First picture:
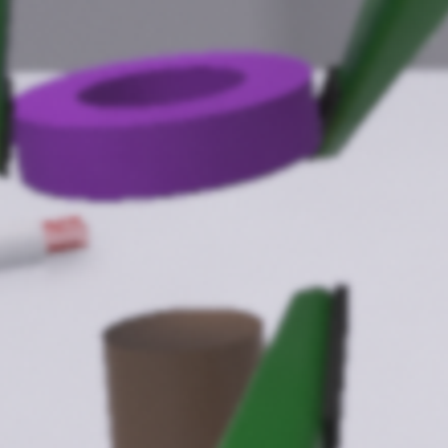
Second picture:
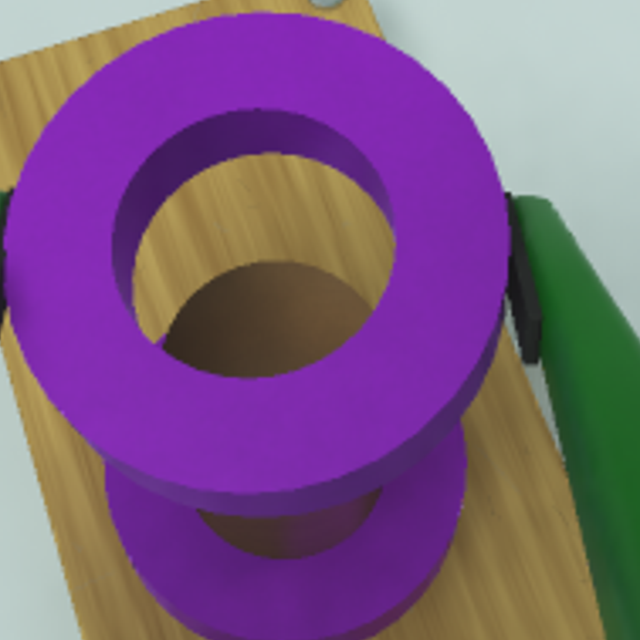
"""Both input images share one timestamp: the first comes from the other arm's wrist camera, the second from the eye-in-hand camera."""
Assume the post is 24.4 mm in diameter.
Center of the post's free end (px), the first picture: (182, 328)
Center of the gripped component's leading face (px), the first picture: (171, 158)
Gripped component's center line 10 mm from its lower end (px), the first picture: (162, 91)
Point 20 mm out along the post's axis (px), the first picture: (173, 197)
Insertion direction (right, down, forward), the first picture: [0.04, 0.98, 0.21]
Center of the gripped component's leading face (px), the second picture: (265, 277)
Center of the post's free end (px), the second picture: (275, 367)
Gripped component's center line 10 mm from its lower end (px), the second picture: (253, 242)
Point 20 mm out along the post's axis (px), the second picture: (268, 299)
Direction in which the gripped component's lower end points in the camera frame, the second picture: [0.12, 0.39, 0.91]
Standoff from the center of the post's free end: 25.9 mm
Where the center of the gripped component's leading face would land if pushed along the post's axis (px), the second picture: (275, 369)
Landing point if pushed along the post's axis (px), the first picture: (183, 328)
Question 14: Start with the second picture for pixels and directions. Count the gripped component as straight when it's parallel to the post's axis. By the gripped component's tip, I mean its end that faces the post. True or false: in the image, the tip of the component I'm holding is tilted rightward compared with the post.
True
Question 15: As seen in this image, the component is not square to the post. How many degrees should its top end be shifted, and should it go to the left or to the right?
4.3 degrees, to the right
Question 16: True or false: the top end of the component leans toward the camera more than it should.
True
